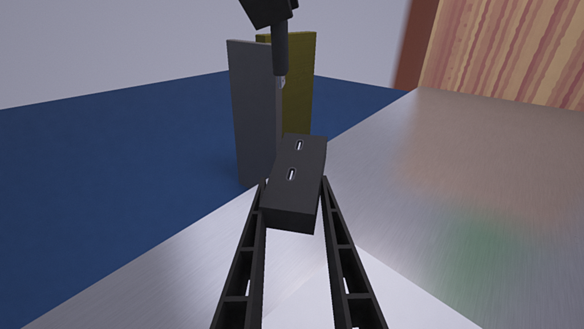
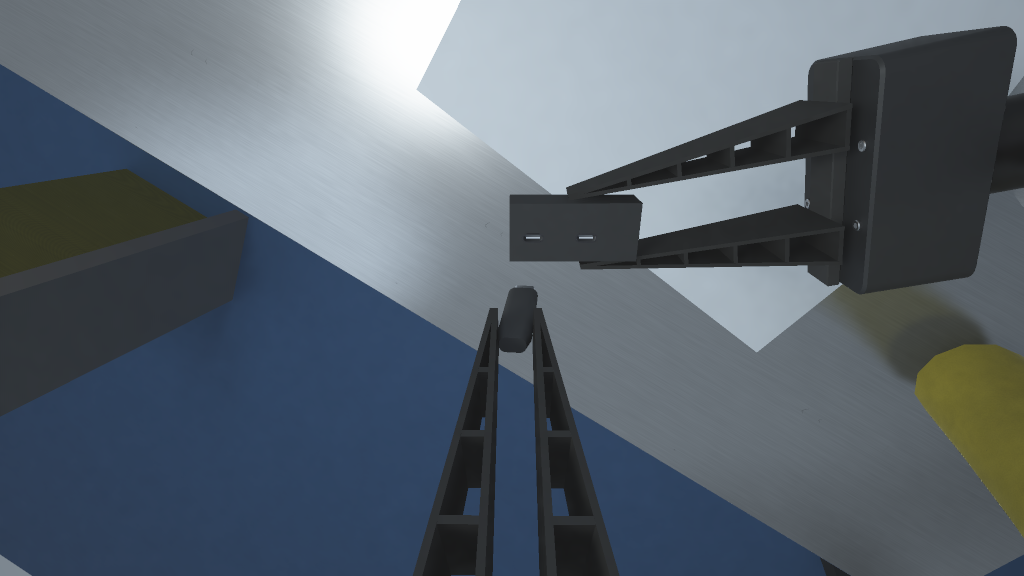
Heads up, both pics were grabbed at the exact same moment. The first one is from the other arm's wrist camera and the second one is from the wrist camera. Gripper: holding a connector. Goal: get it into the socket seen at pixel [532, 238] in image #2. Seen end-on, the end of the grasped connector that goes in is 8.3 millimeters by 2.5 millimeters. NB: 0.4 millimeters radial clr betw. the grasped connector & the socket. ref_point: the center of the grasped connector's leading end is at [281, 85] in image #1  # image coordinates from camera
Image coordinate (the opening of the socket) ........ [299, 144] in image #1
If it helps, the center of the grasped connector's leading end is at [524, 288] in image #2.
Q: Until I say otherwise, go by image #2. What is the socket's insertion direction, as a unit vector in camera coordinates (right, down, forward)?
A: [0.01, -0.41, 0.91]
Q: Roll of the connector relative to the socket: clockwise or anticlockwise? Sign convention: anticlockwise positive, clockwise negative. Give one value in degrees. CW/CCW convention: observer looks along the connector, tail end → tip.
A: +0.1
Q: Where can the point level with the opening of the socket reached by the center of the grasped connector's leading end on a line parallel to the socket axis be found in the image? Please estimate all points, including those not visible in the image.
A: [523, 257]
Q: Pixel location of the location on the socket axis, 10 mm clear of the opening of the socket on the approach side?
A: [533, 244]
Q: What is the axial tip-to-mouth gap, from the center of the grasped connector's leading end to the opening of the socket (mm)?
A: 36.5 mm
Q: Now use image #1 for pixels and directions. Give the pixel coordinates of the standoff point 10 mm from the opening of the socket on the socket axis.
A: [298, 131]
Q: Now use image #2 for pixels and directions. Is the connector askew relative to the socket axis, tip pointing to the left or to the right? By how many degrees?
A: right, 5.9°
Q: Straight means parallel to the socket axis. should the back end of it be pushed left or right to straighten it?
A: right
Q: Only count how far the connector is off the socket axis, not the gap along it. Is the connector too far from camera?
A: Yes
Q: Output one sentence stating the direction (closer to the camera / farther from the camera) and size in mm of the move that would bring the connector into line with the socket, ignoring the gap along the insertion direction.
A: Move it 9.3 mm closer to the camera.
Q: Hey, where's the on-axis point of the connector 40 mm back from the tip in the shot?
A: [514, 336]
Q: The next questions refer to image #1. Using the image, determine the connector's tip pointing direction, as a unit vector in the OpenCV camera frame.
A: [0.02, 0.77, 0.63]
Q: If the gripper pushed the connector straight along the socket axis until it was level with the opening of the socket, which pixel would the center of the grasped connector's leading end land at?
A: [285, 138]
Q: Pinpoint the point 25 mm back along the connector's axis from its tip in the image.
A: [279, 34]
